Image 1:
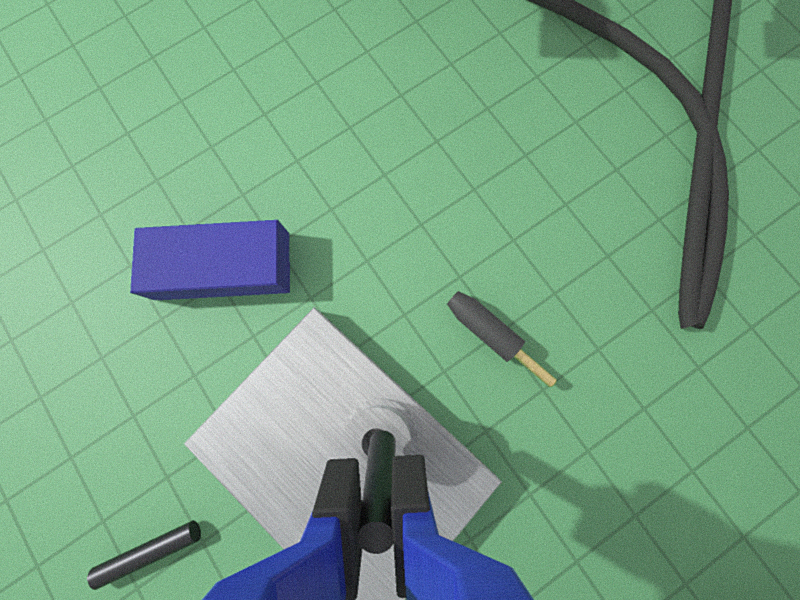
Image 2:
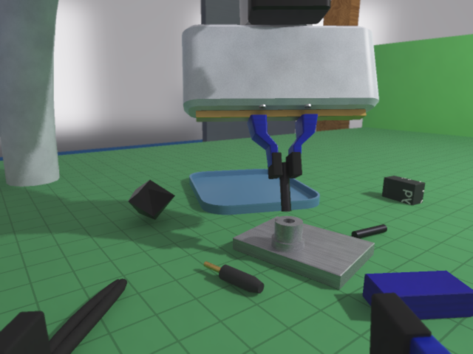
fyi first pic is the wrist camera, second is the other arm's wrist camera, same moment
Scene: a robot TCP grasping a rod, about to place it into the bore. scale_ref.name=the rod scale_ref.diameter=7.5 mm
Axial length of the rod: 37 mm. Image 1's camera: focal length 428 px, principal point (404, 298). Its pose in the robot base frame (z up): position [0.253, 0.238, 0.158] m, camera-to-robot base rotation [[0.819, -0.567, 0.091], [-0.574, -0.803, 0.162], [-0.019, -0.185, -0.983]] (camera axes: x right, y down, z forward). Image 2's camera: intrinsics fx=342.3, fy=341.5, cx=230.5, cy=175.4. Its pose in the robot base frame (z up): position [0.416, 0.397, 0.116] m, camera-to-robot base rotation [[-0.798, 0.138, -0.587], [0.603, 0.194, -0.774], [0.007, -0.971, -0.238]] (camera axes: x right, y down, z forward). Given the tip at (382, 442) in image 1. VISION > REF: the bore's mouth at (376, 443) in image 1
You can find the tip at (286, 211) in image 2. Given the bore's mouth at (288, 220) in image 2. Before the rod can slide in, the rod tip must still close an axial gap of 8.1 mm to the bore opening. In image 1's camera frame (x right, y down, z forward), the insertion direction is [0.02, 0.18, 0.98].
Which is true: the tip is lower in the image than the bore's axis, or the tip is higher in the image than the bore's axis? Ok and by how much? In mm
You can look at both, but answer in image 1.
1.5 mm higher
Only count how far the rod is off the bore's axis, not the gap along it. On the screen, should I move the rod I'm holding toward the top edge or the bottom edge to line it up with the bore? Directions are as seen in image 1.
bottom
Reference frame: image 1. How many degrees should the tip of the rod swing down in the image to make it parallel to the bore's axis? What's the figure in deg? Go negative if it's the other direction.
22
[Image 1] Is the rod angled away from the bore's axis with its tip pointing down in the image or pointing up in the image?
Up
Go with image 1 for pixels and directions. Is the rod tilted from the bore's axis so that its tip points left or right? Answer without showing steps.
Left
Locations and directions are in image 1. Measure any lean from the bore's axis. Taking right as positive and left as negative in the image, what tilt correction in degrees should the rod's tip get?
2°
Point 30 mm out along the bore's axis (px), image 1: (365, 462)
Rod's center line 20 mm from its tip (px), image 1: (379, 485)
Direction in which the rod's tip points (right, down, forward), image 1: [-0.01, -0.19, 0.98]
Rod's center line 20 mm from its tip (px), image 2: (284, 185)
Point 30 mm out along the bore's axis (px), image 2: (290, 182)
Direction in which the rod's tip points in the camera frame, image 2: [0.04, 0.99, -0.14]
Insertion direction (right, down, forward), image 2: [-0.01, 0.97, 0.24]
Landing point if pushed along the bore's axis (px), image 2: (285, 221)
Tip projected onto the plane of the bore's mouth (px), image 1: (384, 438)
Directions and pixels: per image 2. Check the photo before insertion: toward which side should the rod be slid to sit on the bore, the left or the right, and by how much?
The right, 2.2 mm
